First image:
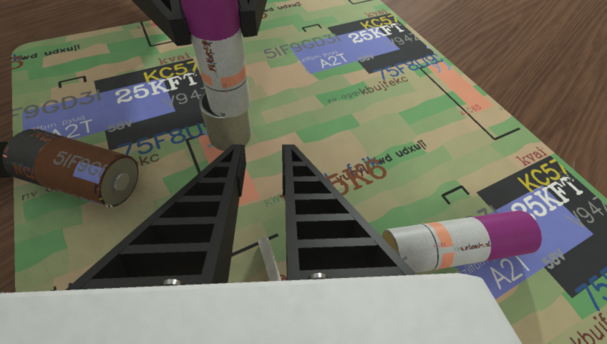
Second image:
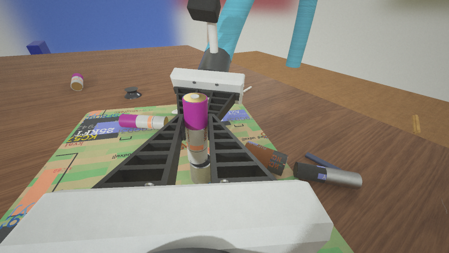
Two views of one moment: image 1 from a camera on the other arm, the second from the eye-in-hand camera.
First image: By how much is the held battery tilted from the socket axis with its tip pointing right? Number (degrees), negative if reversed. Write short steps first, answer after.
Tip at (230, 103)
50 mm back along its center line: (211, 10)
If it were straight, that would be at (213, 10)
The difference has a component of 1.4 px left
At about 2.58 px/mm, that's 1.4 / 2.58 = 0.5 mm
Its rear end leans asin(0.5 / 50) = 1° that way, so its tip points right
Answer: 1
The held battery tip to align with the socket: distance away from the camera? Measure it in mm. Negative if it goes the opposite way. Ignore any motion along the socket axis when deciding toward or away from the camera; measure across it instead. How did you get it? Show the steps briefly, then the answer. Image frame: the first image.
The first image: tip at (230, 103), socket at (222, 100)
The second image: tip at (197, 157), socket at (200, 159)
Let g be the gap along the axis, d the offset away from the first image's camera, and s the offset to the right in the first image
s ≈ 3.4 mm
In the first image it looks -1.9 mm out along the axis: 0.74 g + 0.67 d - 0.01 s = -1.9
In the second image it looks 2.6 mm out along the axis: 0.7 g - 0.72 d + 0.07 s = 2.6
Solving: g = 0.2 mm, d = -3.0 mm
Answer: 3.0
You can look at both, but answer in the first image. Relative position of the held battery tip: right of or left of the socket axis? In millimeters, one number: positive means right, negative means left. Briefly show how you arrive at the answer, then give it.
Tip at (230, 103), socket at (222, 100)
Gap along the axis ≈ 0.3 mm
Pushed straight in, it lands at (230, 103)
Its miss has a component of 6.6 px right
Scale that way ≈ 1.94 px/mm
Offset = 6.6 / 1.94 = 3.4 mm
Answer: 3.4
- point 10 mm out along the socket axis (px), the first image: (219, 85)
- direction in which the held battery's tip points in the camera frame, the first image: [-0.06, 0.57, 0.82]
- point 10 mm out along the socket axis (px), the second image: (200, 152)
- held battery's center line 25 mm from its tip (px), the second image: (197, 139)
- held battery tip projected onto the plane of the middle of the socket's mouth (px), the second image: (197, 157)
